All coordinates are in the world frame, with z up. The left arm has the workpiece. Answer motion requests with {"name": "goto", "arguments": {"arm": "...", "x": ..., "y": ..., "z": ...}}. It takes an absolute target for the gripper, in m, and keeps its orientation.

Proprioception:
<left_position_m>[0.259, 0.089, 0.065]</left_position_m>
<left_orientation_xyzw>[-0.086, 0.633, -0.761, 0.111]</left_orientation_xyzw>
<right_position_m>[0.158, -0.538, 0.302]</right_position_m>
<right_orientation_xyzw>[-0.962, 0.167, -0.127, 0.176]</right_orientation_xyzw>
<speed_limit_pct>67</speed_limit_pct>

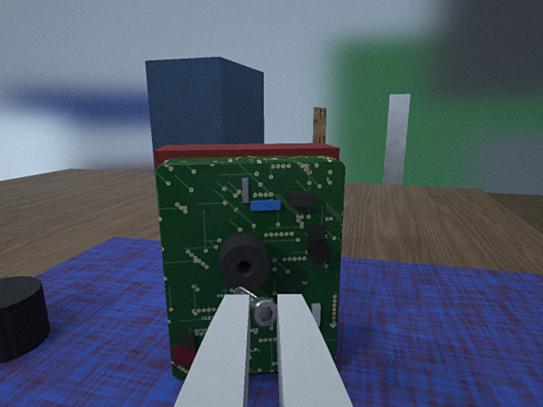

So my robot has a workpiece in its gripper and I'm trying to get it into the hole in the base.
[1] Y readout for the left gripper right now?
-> 0.089
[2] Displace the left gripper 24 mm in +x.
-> {"name": "goto", "arguments": {"arm": "left", "x": 0.283, "y": 0.089, "z": 0.065}}
